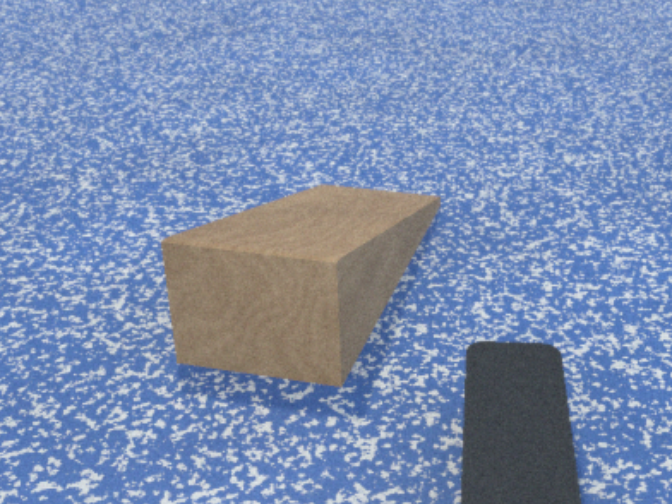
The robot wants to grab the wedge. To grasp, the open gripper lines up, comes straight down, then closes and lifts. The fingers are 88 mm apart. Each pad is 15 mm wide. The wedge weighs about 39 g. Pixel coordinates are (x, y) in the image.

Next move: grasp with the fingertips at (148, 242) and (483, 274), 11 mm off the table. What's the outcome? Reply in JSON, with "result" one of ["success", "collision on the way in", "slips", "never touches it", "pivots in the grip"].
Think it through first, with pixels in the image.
Way in: clear.
The fingers overlap it by 13 mm from their tips.
Width at the pads: 39 mm
Once gripped, the pads press on it head-on.
Weight: about 39 g
Center of mass: (311, 259), 0 mm horizontally from the middle of where it's gripped
The pads can hold that.
Answer: {"result": "success"}
